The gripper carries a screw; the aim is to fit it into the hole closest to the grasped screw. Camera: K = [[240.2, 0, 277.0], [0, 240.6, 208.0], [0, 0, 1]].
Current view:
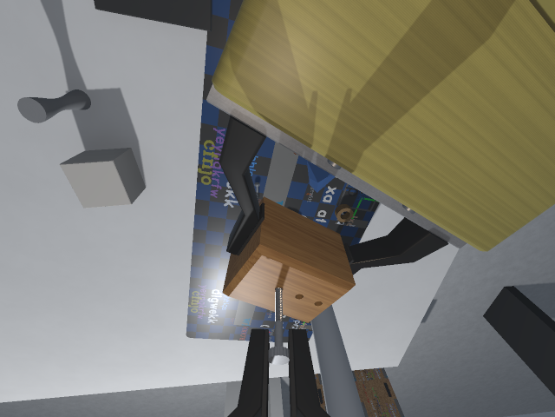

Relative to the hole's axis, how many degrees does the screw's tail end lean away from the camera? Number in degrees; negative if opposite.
0
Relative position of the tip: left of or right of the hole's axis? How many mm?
left, 0.1 mm
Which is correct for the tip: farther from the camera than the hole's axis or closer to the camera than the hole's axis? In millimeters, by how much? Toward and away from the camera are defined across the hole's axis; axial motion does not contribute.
0.0 mm
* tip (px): (278, 289)
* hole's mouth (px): (279, 289)
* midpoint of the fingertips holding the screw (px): (278, 337)
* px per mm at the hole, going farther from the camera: 1.5
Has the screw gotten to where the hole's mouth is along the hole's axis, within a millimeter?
yes
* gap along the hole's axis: 0.2 mm
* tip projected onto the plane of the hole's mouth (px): (278, 289)
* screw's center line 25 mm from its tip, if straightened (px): (278, 354)
